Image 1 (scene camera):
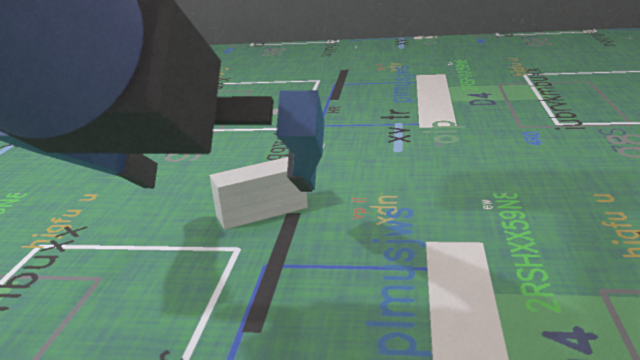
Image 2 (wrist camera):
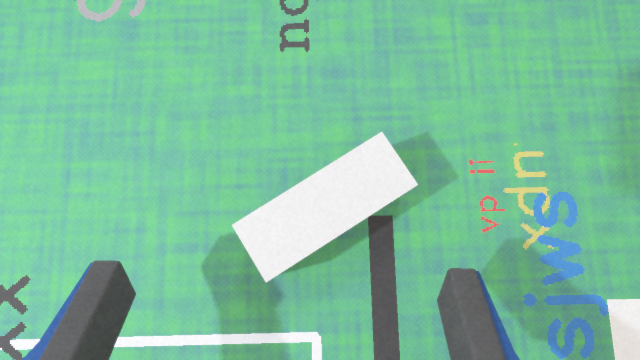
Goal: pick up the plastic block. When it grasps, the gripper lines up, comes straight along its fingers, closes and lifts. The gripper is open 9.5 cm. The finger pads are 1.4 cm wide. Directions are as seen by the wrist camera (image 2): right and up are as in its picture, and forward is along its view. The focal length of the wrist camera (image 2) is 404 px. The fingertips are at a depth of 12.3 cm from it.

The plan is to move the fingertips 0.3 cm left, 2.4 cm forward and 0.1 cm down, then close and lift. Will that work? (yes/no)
no
